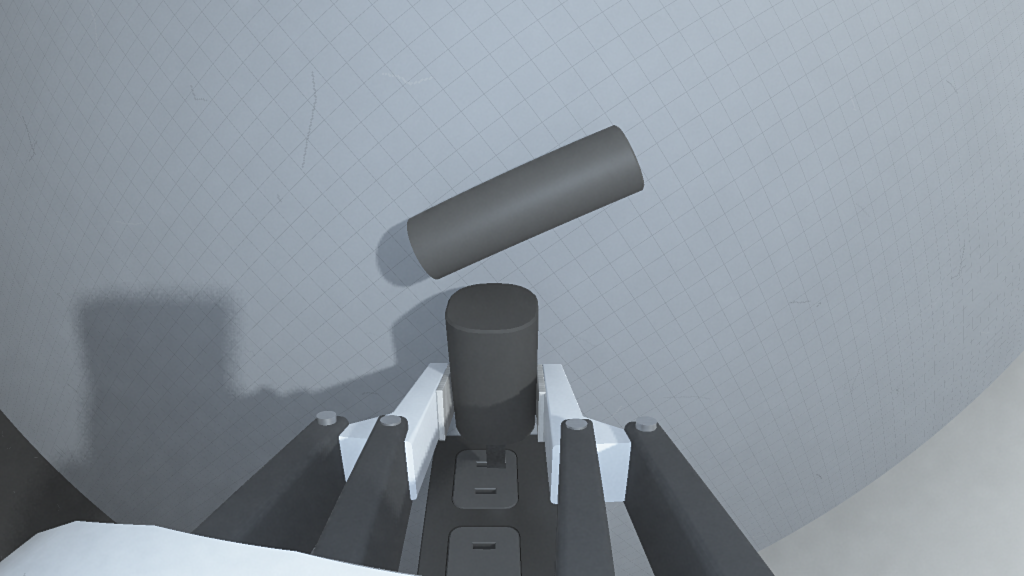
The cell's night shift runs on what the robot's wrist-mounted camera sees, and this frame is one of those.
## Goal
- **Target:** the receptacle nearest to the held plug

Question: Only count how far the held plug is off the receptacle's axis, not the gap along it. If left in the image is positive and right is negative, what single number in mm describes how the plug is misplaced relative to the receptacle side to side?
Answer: -4.6 mm

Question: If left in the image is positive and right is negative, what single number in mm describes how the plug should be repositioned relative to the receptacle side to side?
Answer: +4.6 mm

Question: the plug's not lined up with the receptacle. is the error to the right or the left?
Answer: to the right

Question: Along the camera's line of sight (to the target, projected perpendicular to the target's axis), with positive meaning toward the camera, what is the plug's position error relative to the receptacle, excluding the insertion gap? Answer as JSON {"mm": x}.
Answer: {"mm": -3.3}

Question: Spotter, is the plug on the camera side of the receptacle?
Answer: No
